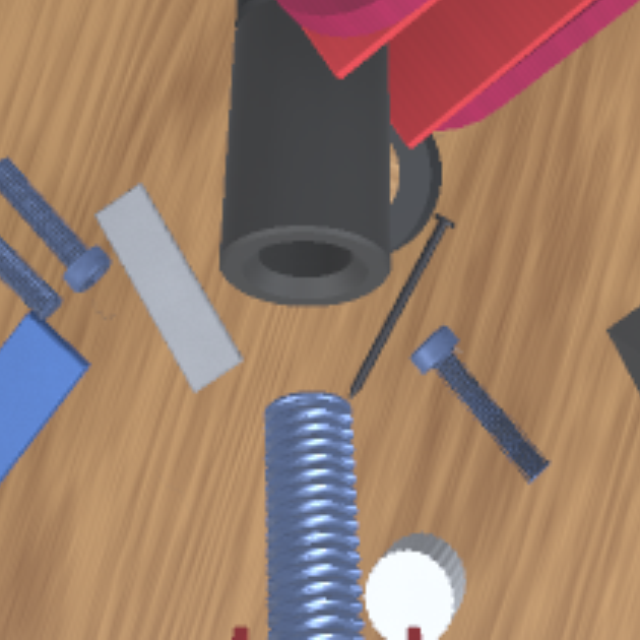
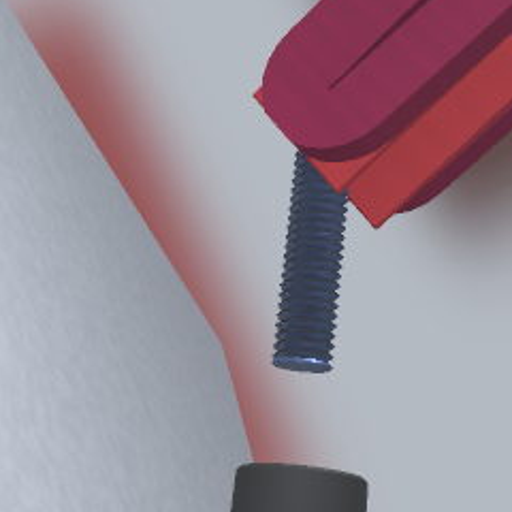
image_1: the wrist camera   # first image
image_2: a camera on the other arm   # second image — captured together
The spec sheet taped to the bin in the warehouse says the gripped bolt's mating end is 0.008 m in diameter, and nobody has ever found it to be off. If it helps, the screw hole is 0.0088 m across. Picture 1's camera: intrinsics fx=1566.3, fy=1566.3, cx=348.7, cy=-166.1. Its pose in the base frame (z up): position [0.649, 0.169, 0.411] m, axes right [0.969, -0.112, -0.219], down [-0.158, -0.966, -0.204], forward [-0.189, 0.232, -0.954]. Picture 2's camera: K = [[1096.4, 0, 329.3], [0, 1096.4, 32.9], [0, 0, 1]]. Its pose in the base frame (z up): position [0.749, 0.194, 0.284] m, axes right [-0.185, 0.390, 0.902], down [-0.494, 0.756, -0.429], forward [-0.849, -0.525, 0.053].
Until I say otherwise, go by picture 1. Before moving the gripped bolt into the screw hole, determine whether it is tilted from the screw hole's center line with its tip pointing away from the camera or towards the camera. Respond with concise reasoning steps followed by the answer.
Tip at (308, 408)
10 mm back along its center line: (312, 525)
If it were straight, that would be at (304, 527)
The difference has a component of 1.3 px towards the camera
At about 4.0 px/mm, that's 1.3 / 4.0 = 0.3 mm
Its back end leans asin(0.3 / 10) = 2° that way, so its tip points away from the camera
Answer: Away
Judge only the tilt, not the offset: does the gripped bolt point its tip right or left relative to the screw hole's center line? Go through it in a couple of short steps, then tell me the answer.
Tip at (308, 408)
10 mm back along its center line: (312, 525)
If it were straight, that would be at (304, 527)
The difference has a component of 7.1 px right
At about 11.94 px/mm, that's 7.1 / 11.94 = 0.6 mm
Its back end leans asin(0.6 / 10) = 3° that way, so its tip points left
Answer: Left
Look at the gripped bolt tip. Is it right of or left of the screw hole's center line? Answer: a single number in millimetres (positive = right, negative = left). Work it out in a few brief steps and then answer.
Tip at (308, 408), screw hole at (305, 270)
Gap along the axis ≈ 12.4 mm
Pushed straight in, it lands at (311, 277)
Its miss has a component of 6.6 px right
Scale that way ≈ 10.75 px/mm
Offset = 6.6 / 10.75 = 0.6 mm
Answer: 0.6
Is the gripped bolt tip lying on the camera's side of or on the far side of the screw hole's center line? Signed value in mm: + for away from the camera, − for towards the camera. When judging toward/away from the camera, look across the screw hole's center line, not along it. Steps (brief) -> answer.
Picture 1: tip at (308, 408), screw hole at (305, 270)
Picture 2: tip at (301, 367), screw hole at (302, 473)
Let g be the gap along the axis, d the offset away from picture 1's camera, and s the offset to the right in picture 1
s ≈ 0.6 mm
In picture 1 it looks 11.7 mm out along the axis: 0.9 g + 0.44 d = 11.7
In picture 2 it looks -1.4 mm across the axis (right is positive): -0.88 d - 0.48 s = -1.4
Solving: g = 12.4 mm, d = 1.3 mm
Answer: 1.3
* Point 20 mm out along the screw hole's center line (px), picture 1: (298, 492)
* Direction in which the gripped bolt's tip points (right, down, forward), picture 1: [-0.05, -0.72, 0.69]
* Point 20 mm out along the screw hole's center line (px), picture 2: (318, 308)
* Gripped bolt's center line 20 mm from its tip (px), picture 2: (317, 213)
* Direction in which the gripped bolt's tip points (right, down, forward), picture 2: [-0.10, 0.90, -0.42]
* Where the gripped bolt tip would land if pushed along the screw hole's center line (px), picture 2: (290, 472)
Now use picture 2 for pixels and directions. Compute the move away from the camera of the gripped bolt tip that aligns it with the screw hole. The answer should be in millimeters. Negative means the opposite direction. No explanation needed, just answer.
-0.1
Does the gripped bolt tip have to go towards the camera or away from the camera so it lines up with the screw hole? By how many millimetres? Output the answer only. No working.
Towards, 0.1 mm
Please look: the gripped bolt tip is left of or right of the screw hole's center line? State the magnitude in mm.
Left, 1.4 mm
